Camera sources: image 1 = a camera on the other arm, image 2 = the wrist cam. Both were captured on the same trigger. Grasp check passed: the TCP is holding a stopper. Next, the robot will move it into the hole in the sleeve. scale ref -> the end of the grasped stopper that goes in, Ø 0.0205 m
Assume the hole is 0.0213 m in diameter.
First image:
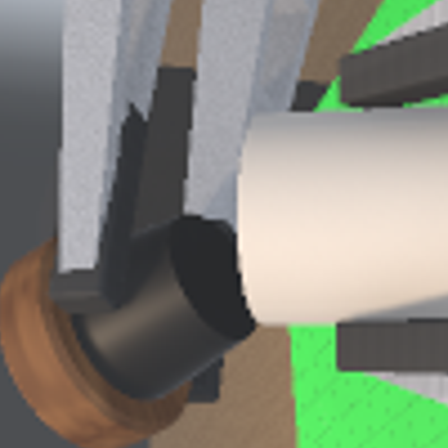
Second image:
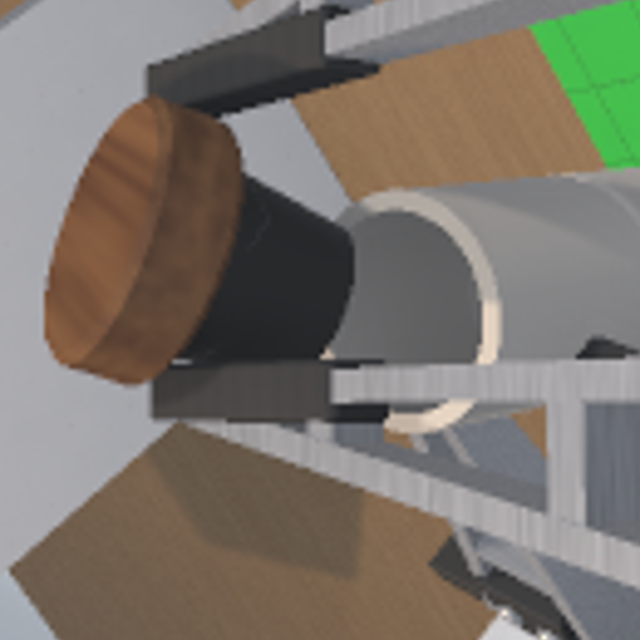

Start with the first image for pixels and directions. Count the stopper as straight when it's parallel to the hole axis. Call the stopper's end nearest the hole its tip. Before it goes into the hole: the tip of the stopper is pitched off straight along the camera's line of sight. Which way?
Toward the lens
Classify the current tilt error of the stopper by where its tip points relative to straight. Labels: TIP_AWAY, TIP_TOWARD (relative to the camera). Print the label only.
TIP_TOWARD
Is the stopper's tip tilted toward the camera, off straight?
Yes.
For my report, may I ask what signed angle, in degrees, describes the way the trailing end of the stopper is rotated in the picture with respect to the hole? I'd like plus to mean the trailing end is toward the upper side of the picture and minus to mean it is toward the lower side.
-24.7°
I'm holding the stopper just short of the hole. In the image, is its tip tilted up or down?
Up
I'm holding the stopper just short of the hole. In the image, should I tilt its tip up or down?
Down
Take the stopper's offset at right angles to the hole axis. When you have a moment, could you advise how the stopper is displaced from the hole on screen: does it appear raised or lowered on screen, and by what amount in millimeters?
Lowered, 6.8 mm
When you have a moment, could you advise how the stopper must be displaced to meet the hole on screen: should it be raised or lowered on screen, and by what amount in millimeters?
Raised, 6.8 mm
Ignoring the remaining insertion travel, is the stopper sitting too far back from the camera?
No.
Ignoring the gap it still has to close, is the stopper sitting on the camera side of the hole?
Yes
